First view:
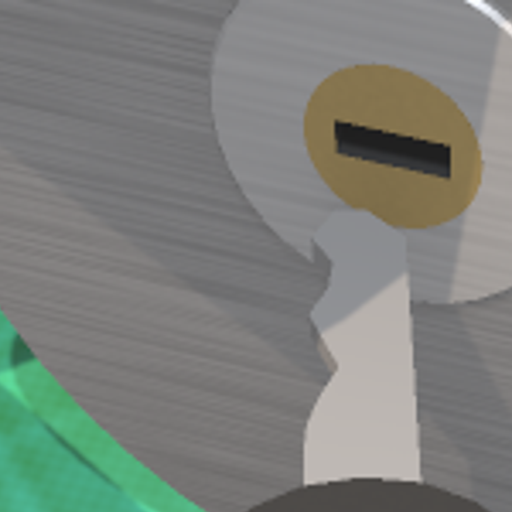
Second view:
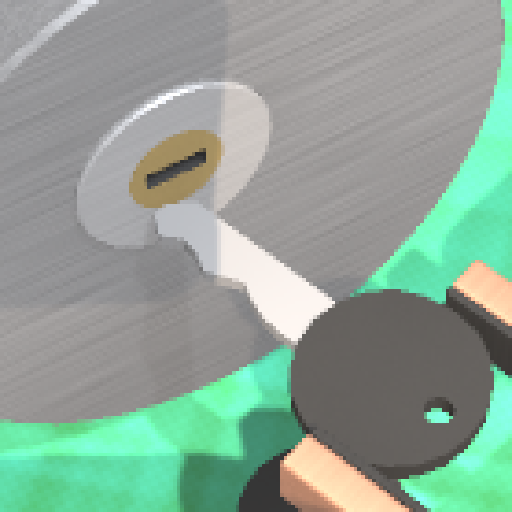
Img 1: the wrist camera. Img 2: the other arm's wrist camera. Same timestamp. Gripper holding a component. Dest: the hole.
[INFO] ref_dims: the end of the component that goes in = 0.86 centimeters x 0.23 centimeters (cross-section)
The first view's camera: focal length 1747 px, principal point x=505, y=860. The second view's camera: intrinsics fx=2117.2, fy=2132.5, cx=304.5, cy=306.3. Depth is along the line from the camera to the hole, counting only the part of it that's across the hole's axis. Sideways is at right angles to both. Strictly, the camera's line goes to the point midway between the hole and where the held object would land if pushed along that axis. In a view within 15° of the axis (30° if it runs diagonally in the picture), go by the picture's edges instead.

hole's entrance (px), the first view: x=392, y=149
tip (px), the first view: x=351, y=221
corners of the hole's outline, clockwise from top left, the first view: x=334, y=119, x=450, y=145, x=449, y=179, x=336, y=153
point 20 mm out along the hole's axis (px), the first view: x=311, y=323
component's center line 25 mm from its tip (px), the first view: x=361, y=459
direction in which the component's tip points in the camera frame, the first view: [-0.07, -0.88, 0.46]
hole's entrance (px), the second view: x=176, y=169
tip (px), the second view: x=160, y=214
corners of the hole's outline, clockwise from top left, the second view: x=145, y=176, x=205, y=148, x=206, y=162, x=147, y=189
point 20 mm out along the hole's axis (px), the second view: x=247, y=271
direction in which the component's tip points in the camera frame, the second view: [-0.76, -0.55, 0.34]
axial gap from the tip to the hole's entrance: 0.6 mm
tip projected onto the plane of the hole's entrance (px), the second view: x=158, y=211
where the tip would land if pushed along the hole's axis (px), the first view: x=353, y=216
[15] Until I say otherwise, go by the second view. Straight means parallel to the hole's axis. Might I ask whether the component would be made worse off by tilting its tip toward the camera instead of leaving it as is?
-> Yes
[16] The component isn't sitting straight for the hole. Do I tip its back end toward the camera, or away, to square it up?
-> Toward
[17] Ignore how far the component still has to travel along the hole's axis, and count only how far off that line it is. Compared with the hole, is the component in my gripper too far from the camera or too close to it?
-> It's too far from the camera.
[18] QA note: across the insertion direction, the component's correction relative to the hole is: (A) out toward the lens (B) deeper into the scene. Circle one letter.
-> A
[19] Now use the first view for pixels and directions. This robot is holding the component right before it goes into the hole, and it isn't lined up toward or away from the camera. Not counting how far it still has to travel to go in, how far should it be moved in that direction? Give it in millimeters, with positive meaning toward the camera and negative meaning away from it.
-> +8.0 mm
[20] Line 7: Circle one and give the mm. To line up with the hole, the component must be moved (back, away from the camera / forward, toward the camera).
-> Forward, toward the camera, 8.0 mm
